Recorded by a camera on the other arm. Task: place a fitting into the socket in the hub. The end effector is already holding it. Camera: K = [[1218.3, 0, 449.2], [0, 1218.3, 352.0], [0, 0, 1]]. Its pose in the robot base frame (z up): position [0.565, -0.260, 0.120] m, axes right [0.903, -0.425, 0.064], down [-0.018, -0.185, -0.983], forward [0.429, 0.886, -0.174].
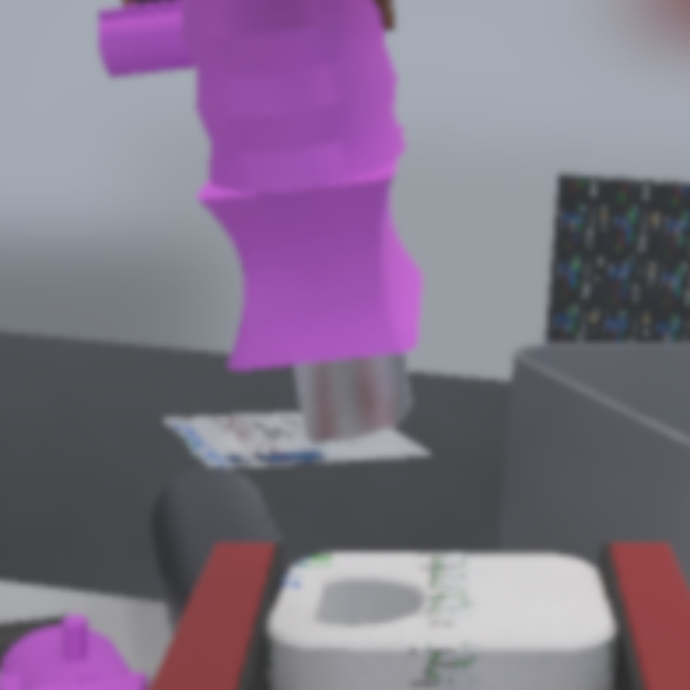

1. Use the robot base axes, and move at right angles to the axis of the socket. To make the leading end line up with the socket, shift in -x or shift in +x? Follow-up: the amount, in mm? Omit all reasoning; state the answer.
+x, 1.4 mm

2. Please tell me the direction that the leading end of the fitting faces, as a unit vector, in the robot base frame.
[0.24, 0.10, -0.97]

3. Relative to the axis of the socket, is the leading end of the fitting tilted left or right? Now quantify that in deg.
right, 7.5 degrees

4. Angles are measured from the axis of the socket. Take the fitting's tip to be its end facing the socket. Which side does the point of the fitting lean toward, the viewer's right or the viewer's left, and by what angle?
The viewer's right, 7.5°

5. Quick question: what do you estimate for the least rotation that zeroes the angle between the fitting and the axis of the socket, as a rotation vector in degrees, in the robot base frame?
[-7, 11, -1]

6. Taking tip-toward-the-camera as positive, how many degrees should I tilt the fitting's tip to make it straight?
10.5 degrees

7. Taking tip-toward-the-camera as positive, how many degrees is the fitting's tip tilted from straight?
-10.5 degrees

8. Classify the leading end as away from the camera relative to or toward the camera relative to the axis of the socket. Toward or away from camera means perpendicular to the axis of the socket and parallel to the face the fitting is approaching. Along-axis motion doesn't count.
toward

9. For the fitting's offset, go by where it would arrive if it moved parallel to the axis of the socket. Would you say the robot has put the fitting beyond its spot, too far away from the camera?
No

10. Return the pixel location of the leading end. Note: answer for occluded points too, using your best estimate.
(348, 414)

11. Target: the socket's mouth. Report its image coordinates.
(358, 598)

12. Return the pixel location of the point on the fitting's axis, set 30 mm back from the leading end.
(298, 96)

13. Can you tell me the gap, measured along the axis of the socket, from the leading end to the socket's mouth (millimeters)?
19.1 mm

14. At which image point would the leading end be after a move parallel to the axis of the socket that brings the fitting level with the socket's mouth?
(351, 606)
